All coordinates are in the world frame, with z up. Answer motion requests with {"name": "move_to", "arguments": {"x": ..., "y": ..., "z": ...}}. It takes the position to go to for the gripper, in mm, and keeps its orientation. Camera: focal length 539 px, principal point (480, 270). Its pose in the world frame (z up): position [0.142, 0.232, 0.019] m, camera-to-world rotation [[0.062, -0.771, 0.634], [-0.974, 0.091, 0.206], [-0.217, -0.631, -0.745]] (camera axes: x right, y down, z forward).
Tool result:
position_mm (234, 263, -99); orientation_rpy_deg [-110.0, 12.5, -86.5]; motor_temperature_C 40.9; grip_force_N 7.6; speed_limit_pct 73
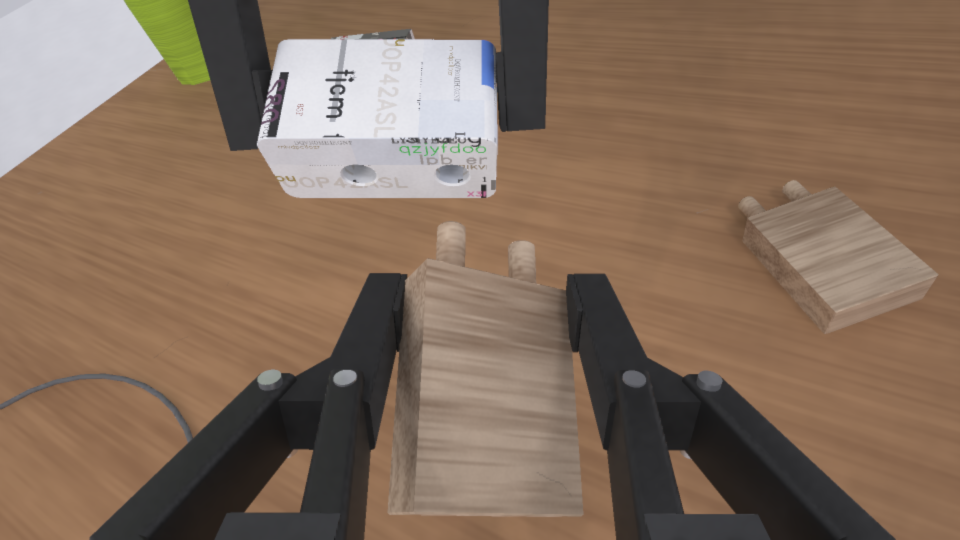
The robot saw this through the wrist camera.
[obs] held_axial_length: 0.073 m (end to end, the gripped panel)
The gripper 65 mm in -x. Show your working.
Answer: Now at (234, 263, -99)
Move by (-65, 0, 0)
x: 234 - 65 = 169
y: 263 + 0 = 263
z: -99 + 0 = -99
=> {"name": "move_to", "arguments": {"x": 169, "y": 263, "z": -99}}
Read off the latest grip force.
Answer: 7.6 N
